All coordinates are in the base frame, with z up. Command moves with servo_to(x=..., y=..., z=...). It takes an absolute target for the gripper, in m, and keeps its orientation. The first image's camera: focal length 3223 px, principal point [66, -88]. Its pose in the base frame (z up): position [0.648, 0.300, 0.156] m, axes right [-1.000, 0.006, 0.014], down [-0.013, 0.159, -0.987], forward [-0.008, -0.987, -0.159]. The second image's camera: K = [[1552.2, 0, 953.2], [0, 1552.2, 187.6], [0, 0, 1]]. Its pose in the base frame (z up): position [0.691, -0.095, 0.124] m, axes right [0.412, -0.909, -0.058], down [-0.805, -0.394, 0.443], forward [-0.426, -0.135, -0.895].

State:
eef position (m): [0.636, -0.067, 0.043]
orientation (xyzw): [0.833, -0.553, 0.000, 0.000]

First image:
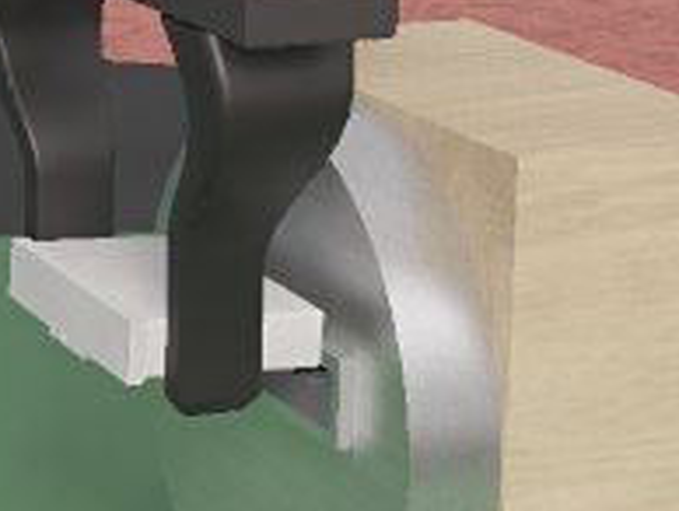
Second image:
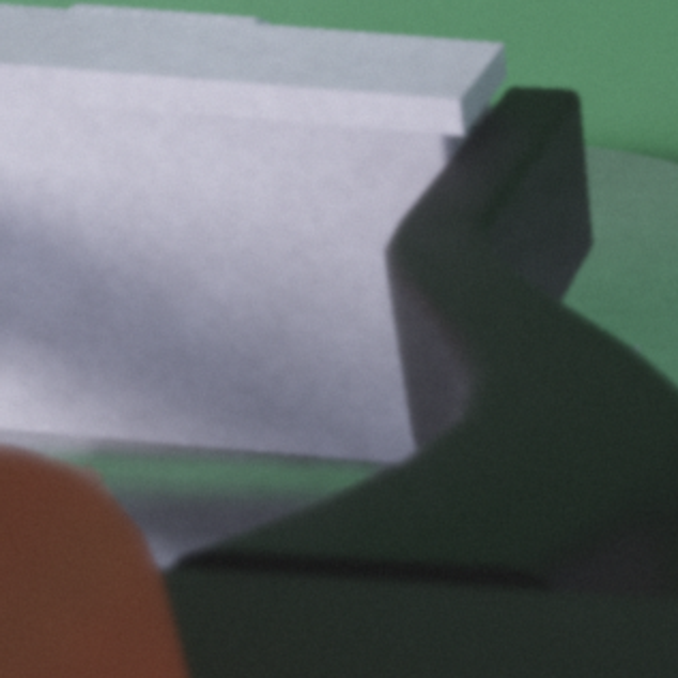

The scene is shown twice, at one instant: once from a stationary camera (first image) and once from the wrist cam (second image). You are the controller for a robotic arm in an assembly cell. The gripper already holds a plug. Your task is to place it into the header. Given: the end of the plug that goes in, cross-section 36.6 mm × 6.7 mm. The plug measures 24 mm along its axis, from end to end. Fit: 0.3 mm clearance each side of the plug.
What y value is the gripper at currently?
-0.067 m
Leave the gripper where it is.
servo_to(x=0.636, y=-0.067, z=0.043)
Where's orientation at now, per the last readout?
[0.833, -0.553, 0.000, 0.000]
